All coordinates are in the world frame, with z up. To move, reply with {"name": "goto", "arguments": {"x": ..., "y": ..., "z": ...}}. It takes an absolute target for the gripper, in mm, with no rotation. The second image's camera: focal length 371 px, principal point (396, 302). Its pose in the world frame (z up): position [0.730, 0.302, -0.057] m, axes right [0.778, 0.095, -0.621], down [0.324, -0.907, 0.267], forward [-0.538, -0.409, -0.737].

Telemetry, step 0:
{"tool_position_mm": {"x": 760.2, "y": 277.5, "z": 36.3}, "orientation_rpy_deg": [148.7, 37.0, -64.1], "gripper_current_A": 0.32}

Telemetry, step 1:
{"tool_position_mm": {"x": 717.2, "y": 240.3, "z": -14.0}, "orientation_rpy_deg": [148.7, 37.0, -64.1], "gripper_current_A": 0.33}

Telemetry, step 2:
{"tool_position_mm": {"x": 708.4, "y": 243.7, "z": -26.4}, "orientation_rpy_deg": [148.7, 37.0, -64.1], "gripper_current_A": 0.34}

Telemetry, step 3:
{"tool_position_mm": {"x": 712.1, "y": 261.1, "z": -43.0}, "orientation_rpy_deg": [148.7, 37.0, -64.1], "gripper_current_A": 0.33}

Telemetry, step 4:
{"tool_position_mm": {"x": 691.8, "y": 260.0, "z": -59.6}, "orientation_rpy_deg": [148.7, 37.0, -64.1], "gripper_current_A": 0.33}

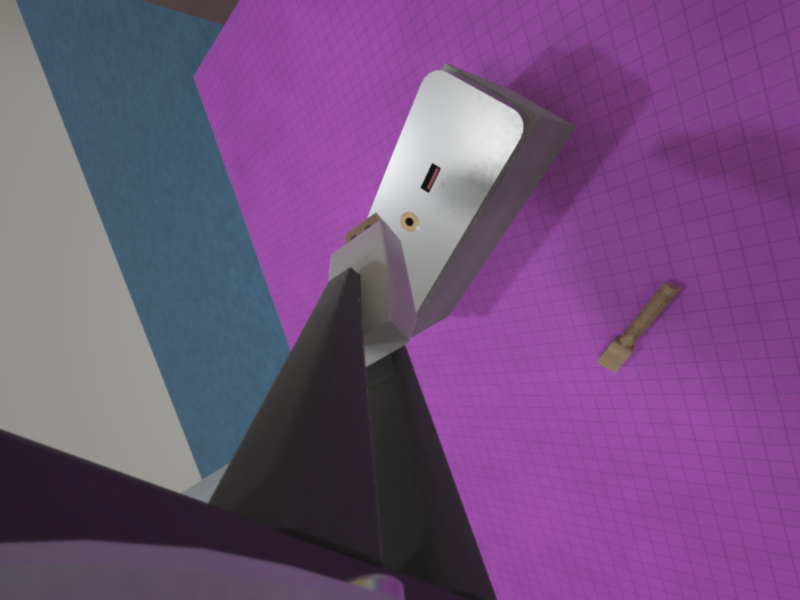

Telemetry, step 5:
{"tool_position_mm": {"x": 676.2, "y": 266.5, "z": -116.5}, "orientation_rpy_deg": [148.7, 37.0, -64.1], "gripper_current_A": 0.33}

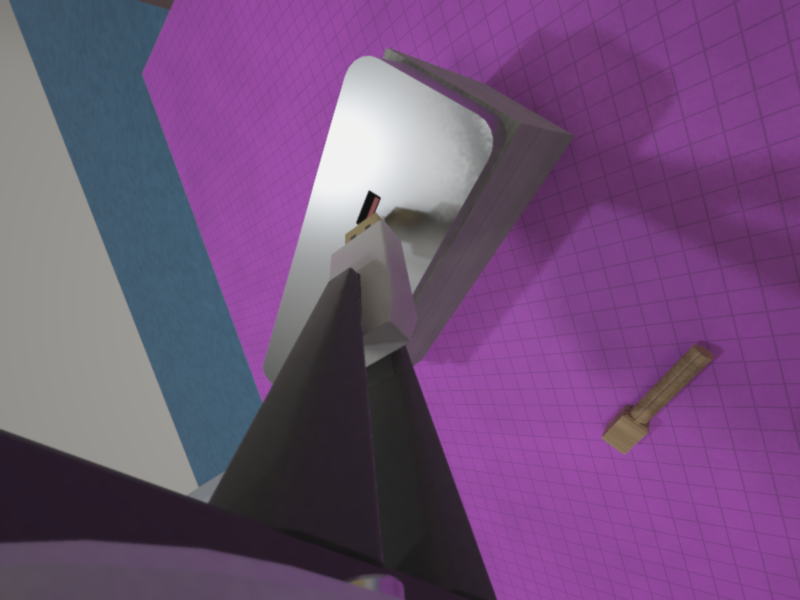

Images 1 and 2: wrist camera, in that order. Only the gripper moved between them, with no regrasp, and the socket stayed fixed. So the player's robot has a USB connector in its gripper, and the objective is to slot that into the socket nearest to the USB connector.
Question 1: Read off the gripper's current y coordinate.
266.5
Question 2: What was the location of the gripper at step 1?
{"x": 717.2, "y": 240.3, "z": -14.0}
